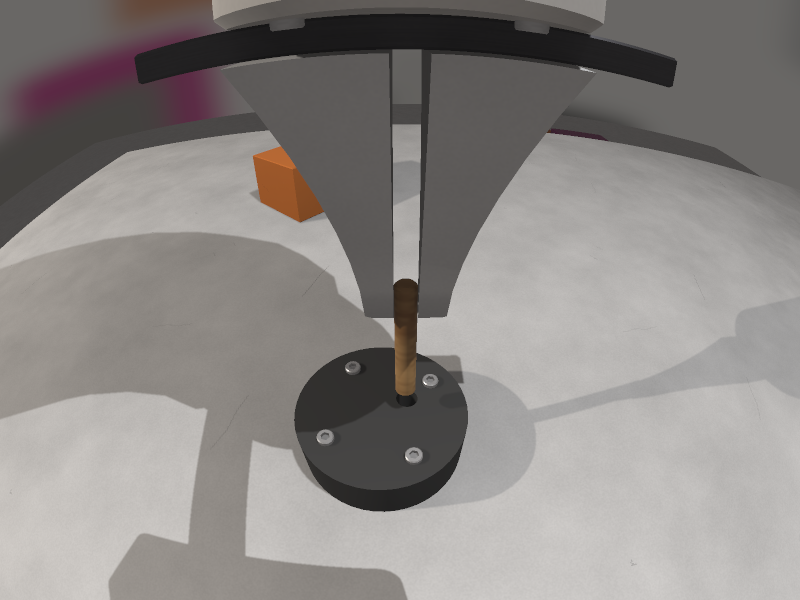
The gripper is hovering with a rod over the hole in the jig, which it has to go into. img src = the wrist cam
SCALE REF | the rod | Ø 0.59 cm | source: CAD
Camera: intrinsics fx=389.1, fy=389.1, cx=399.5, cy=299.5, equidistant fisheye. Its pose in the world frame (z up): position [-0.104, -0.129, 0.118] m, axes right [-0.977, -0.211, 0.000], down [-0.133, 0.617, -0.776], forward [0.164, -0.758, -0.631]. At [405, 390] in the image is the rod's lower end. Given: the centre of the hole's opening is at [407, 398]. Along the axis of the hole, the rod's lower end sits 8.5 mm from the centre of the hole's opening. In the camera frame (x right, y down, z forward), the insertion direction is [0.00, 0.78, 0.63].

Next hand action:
Tilt the rod's back end 5 degrees nearer to the camera, pivoting on its tip. Shift the rod 0.5 mm to the right and 3.3 mm further from the camera. Then push it straight in.
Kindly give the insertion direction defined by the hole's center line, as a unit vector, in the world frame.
[0.00, 0.00, -1.00]
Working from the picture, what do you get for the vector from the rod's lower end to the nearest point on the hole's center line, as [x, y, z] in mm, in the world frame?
[0.1, -3.3, 0.0]
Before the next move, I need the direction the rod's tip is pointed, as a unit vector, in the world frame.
[-0.02, 0.08, -1.00]
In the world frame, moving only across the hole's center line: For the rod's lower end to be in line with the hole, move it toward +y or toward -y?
-y
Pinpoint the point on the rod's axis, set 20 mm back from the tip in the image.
[405, 338]
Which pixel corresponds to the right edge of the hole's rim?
[417, 398]
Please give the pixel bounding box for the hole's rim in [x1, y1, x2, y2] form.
[396, 389, 417, 406]
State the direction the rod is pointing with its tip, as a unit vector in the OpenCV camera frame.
[0.01, 0.83, 0.56]
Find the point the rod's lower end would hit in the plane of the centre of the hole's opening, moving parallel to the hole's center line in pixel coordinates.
[405, 406]
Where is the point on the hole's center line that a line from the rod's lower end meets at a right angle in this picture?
[407, 381]
